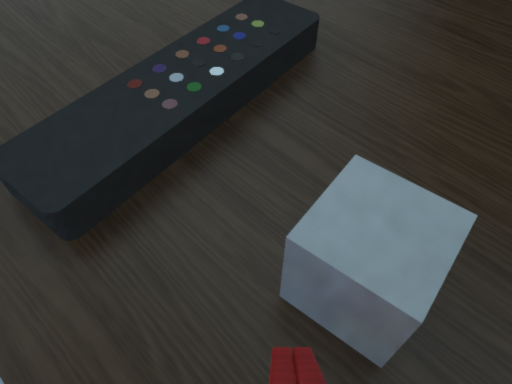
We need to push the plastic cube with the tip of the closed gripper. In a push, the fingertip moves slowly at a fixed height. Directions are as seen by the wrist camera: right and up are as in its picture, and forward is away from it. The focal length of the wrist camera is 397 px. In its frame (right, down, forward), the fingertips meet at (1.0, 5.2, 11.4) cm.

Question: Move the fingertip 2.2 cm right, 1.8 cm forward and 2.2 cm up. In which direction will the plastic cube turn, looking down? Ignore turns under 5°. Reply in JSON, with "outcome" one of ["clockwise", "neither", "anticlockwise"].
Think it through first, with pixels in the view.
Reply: The push goes from (291, 375) to (352, 283).
In the view, it goes mostly up.
The center of mass is at (368, 259). Projected to the push's height, it's at (365, 267).
The push's line passes through the center of mass.
Pushing up, through the center of mass, slides it with almost no turn.
Answer: {"outcome": "neither"}

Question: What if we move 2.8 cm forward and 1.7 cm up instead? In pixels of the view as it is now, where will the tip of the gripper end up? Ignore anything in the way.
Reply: (284, 291)

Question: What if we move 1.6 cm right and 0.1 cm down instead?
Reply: (348, 379)

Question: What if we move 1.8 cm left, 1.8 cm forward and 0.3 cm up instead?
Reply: (233, 339)
